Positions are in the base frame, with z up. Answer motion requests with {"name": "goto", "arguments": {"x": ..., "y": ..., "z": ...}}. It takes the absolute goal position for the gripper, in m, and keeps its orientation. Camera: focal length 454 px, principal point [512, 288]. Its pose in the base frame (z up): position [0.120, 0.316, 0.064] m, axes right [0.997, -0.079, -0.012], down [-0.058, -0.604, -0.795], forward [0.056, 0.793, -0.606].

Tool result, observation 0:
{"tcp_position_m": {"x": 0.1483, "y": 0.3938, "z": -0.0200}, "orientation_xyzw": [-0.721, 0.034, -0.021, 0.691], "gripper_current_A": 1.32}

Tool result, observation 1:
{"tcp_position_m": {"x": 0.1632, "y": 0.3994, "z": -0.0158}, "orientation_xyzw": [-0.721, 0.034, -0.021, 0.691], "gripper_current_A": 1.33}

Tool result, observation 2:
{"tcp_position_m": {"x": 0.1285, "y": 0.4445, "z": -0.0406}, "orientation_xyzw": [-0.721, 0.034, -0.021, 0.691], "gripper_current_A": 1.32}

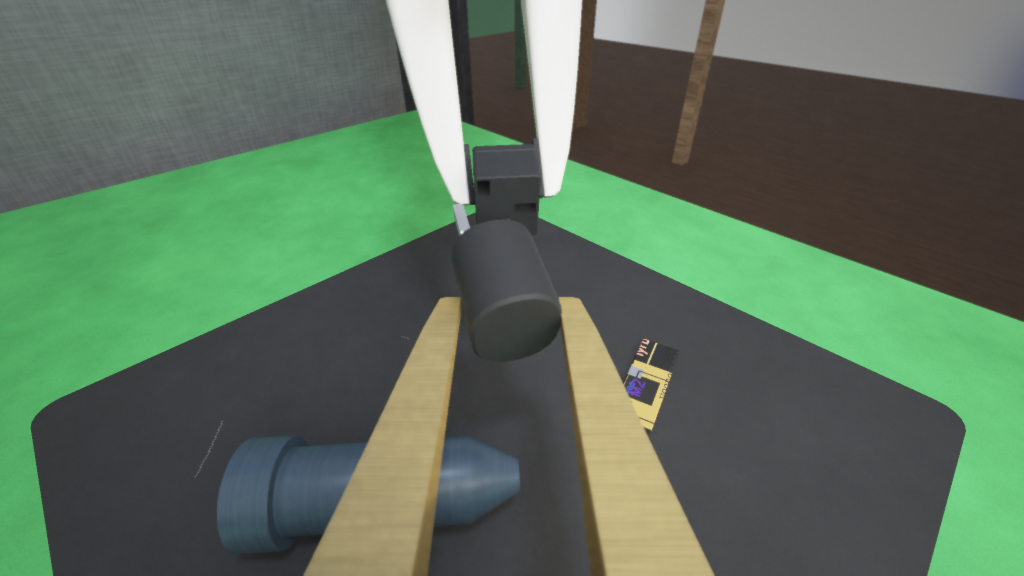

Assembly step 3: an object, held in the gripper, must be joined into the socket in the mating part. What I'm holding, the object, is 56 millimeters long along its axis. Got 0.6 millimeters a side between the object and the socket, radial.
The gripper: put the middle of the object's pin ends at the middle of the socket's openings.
{"name": "goto", "arguments": {"x": 0.1393, "y": 0.4473, "z": -0.0345}}
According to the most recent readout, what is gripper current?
1.32 A
